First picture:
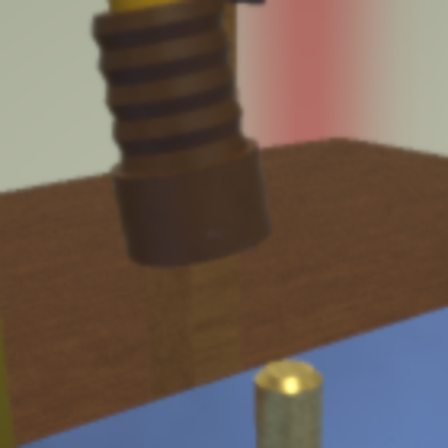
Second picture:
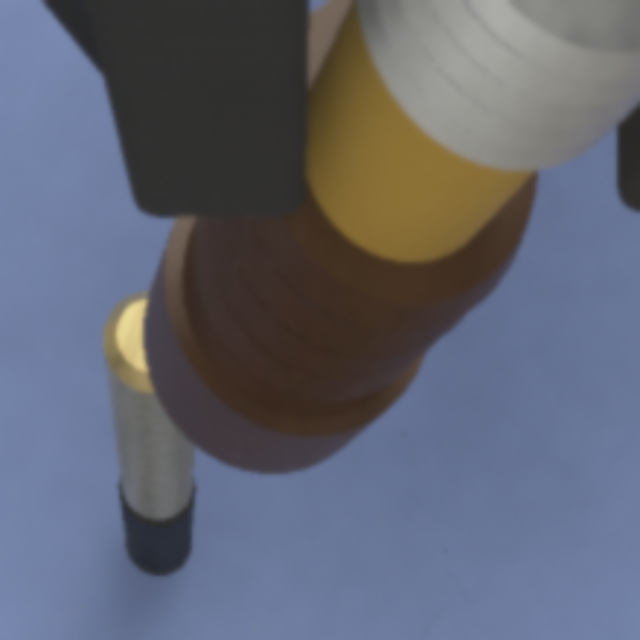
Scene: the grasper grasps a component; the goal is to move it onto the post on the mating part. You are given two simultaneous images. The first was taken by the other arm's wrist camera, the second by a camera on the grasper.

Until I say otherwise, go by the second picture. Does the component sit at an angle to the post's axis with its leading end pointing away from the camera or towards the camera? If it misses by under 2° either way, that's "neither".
Away
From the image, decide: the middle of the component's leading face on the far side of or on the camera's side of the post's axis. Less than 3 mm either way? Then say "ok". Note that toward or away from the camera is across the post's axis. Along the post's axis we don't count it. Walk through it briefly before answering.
The second picture: leading end at (264, 348), post at (153, 336)
The first picture: leading end at (199, 241), post at (288, 369)
Let g be the gap along the axis, d the offset away from the second picture's camera, and s the offset to the right in the second picture
s ≈ 11.1 mm
In the second picture it looks -0.8 mm out along the axis: 0.37 g + 0.92 d - 0.1 s = -0.8
In the first picture it looks 19.8 mm out along the axis: 0.93 g - 0.31 d - 0.2 s = 19.8
Solving: g = 21.0 mm, d = -8.1 mm
=> Camera's side
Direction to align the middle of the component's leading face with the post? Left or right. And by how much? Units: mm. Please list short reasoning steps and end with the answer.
Leading end at (264, 348), post at (153, 336)
Gap along the axis ≈ 21.0 mm
Pushed straight on, it lands at (248, 424)
Its miss has a component of 102.1 px right
Scale that way ≈ 9.18 px/mm
Offset = 102.1 / 9.18 = 11.1 mm
=> 11.1 mm left
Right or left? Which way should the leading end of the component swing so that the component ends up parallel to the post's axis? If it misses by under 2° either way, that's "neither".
Right
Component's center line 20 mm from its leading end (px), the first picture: (176, 116)
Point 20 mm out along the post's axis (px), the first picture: (289, 248)
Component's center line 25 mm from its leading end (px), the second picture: (344, 234)
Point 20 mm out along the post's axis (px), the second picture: (151, 246)
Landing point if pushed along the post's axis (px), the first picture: (203, 367)
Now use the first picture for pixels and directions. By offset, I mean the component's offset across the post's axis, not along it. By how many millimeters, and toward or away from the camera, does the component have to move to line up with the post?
1.5 mm toward the camera.
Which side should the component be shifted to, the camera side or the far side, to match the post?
The camera side, 1.5 mm.
